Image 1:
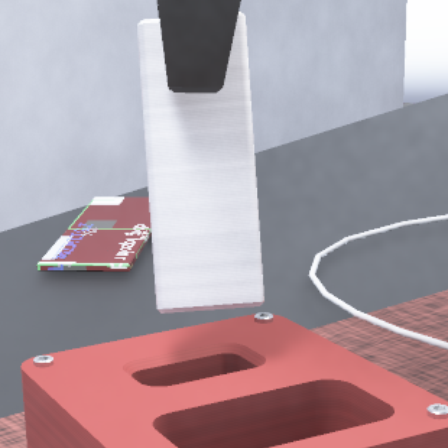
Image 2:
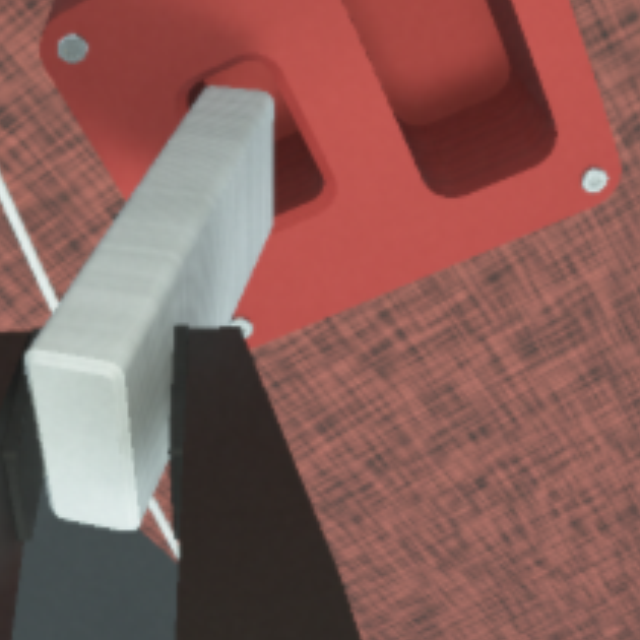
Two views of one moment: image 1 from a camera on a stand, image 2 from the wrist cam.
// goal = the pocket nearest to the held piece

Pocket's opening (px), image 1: (194, 363)
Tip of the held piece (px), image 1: (210, 309)
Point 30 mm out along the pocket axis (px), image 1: (191, 232)
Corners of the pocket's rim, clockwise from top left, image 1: (126, 365), (232, 343), (263, 362), (153, 385)
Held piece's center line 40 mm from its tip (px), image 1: (197, 128)
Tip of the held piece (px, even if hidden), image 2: (239, 158)
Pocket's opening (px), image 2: (257, 148)
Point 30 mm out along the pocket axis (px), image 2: (272, 244)
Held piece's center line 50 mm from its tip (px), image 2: (124, 369)
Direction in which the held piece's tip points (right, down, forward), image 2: [0.25, -0.61, 0.75]
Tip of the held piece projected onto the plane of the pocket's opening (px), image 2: (235, 126)
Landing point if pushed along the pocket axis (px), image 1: (210, 357)
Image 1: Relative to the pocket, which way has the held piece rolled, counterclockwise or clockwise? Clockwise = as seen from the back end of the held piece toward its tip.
Clockwise
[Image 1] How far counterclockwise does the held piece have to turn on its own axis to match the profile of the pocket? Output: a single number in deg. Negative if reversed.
25
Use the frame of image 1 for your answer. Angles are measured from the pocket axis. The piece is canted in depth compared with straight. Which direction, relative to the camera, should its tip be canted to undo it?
Away from the camera
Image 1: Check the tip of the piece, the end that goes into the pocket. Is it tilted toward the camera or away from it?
Toward the camera
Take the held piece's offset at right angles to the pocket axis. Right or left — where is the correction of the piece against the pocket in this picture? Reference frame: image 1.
Left
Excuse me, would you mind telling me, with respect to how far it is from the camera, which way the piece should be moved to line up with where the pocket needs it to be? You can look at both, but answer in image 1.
Nearer the camera
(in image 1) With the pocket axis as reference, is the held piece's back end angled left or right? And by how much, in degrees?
Left, 3°
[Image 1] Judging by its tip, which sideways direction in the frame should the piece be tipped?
Left
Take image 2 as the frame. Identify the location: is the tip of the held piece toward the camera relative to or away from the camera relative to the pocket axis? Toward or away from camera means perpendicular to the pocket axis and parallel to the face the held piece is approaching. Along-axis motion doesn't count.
Toward
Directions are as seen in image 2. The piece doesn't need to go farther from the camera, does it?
Yes, it does.
